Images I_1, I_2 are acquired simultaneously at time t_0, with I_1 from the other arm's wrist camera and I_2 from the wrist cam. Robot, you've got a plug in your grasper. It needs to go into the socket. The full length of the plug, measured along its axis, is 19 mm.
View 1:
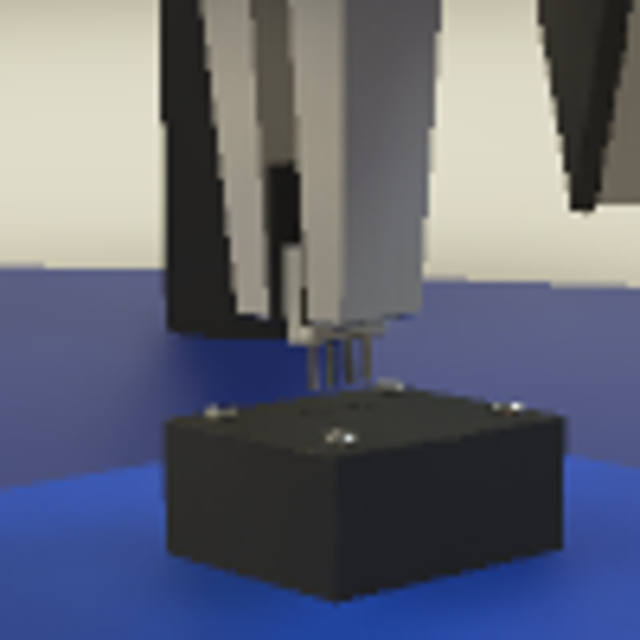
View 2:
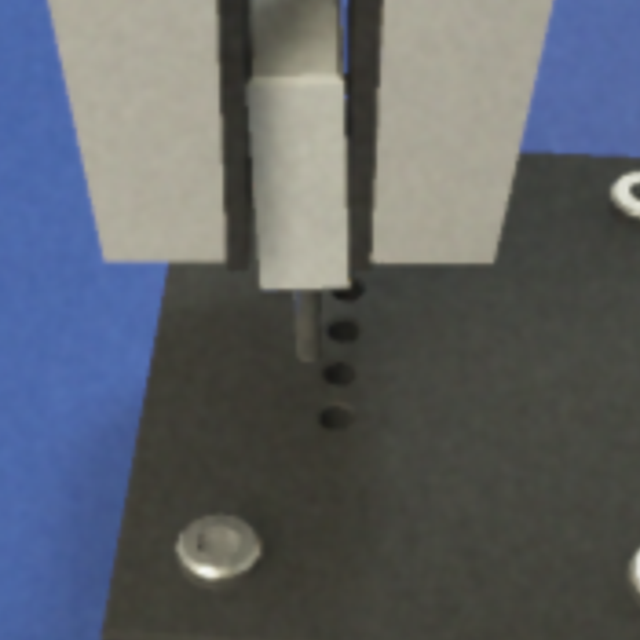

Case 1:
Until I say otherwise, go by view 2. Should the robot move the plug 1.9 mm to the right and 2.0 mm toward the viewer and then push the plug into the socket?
No. Tilt the plug's upper end 3° to the right, pivoting on its tip. Turn it 4° clockwise, as seen from its upper end. Then make that move, and guide it straight in.
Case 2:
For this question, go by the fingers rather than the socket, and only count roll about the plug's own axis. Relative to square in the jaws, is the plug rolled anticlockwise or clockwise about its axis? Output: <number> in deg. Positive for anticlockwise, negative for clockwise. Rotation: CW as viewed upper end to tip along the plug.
0
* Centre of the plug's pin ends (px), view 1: x=340, y=385
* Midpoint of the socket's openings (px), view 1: x=340, y=409
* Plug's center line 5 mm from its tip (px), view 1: x=339, y=349
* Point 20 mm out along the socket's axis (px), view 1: x=339, y=261
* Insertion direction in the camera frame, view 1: [0.02, 0.98, 0.22]
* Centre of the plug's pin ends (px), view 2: x=309, y=289
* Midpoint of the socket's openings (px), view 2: x=341, y=350
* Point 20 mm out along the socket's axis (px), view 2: x=351, y=51
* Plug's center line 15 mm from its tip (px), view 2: x=298, y=65
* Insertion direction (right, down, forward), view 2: [0.01, 0.65, 0.76]
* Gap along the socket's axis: 2.8 mm
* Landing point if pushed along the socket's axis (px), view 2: x=308, y=325
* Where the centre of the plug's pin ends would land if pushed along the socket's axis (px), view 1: x=340, y=405
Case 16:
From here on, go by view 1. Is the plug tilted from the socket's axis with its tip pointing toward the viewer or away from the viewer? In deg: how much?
Toward, 2°
